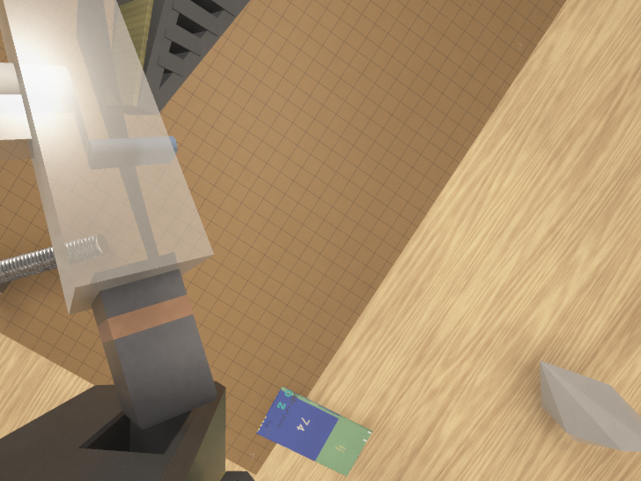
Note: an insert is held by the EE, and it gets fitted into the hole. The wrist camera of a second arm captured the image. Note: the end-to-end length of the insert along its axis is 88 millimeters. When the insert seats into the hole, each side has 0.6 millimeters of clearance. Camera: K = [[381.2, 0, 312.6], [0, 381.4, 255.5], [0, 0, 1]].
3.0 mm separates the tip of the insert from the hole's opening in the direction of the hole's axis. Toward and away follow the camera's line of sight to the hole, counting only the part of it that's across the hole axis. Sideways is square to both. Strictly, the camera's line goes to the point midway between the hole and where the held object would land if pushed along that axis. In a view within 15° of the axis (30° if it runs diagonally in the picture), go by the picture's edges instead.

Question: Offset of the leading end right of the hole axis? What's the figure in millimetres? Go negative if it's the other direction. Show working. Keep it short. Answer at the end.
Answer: Leading end at [164, 406], hole at [147, 421]
Gap along the axis ≈ 3.0 mm
Pushed straight in, it lands at [164, 423]
Its miss has a component of 17.6 px right
Scale that way ≈ 5.76 px/mm
Offset = 17.6 / 5.76 = 3.1 mm
=> +3.1
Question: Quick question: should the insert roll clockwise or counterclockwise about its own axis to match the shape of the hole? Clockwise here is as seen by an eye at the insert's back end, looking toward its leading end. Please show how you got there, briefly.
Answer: Across its leading end, its midline runs from [132, 421] to [194, 393]
Matched to the hole, that would run from [134, 417] to [194, 396]
So it's rolled about 28° counterclockwise
=> Clockwise
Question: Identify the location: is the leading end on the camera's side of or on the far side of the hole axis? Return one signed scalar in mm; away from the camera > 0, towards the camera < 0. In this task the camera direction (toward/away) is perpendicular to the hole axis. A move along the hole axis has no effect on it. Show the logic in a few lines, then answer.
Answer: Leading end at [164, 406], hole at [147, 421]
Gap along the axis ≈ 3.0 mm
Pushed straight in, it lands at [164, 423]
Its miss has a component of 4.1 px towards the camera
Scale that way ≈ 1.73 px/mm
Offset = 4.1 / 1.73 = 2.4 mm
=> -2.4
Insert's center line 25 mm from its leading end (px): [127, 280]
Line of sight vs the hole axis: 73°
